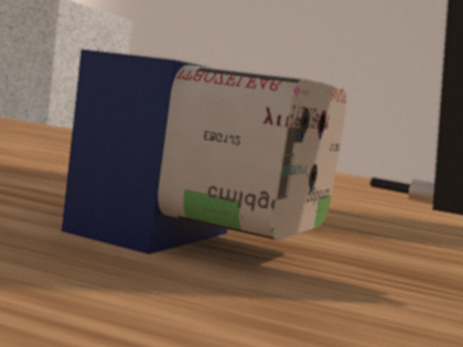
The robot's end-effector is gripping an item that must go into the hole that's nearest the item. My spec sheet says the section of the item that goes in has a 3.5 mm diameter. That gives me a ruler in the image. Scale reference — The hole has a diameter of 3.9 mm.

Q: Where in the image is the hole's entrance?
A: (313, 176)
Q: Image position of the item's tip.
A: (371, 181)
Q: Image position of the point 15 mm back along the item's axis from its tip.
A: (414, 190)
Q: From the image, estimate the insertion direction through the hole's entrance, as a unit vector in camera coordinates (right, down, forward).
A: [-0.87, -0.20, 0.45]
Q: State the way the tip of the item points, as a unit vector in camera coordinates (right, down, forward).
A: [-0.84, -0.21, 0.49]
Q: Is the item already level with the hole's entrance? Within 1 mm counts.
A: no
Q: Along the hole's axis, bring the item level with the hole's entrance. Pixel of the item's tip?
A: (314, 171)
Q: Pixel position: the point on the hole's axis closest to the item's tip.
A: (369, 186)
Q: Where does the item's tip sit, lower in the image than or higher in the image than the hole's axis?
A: higher
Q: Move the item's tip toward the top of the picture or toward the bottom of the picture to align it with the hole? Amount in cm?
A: down, 0.17 cm
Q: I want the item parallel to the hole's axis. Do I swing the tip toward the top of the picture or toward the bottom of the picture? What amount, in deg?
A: down, 1°
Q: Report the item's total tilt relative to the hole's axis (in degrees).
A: 3°
